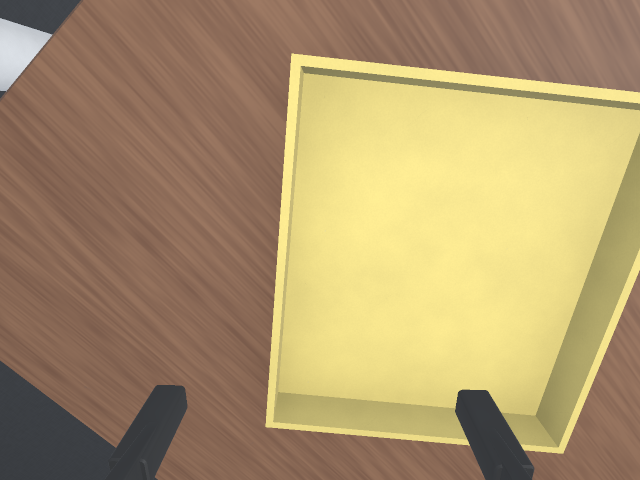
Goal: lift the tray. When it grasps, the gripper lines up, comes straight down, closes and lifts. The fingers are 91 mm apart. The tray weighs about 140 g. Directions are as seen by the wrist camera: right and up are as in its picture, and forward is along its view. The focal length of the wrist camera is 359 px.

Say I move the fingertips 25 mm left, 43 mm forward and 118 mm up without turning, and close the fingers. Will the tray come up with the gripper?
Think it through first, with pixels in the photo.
Open fingertips: [167, 100] and [365, 101]
Their height above the table: 6 mm
Way in: clear.
The fingers overlap it by 20 mm from their tips.
Width at the pads: 3 mm
Once gripped, the pads press on it head-on.
Weight: about 140 g
Center of mass: [439, 273], 114 mm horizontally from the middle of where it's gripped
The pads can hold that.
Answer: Yes
